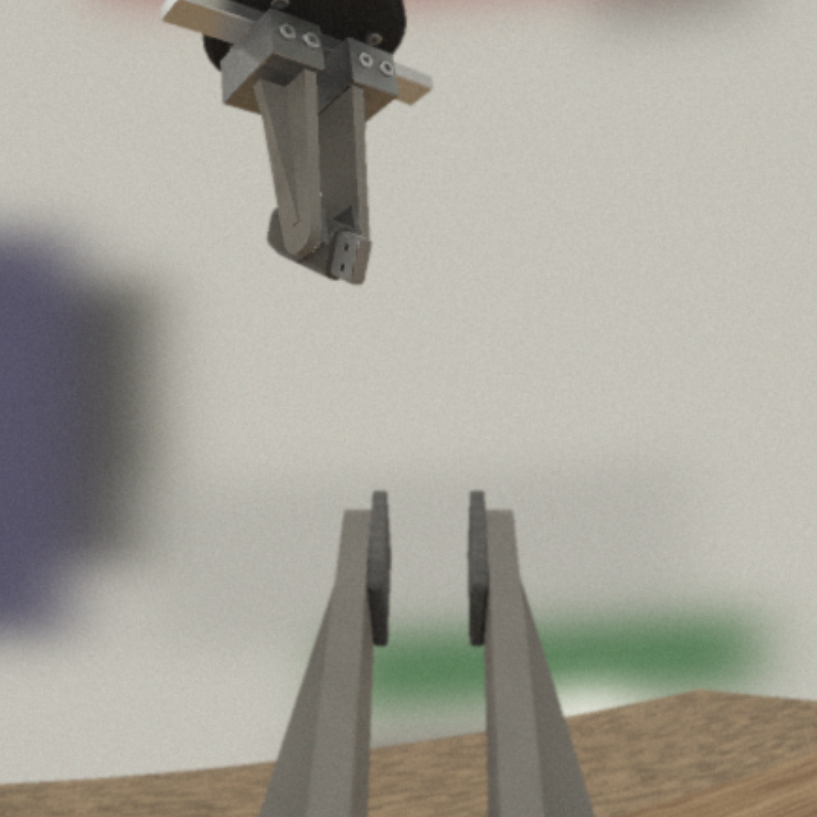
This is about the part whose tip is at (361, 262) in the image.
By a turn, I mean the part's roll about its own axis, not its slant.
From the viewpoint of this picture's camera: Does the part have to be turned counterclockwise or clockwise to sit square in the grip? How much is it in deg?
clockwise, 6.3°

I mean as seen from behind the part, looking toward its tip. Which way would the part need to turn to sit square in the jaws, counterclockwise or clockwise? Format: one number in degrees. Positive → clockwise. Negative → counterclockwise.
-6.3

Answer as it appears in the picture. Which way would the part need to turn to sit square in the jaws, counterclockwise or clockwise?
clockwise
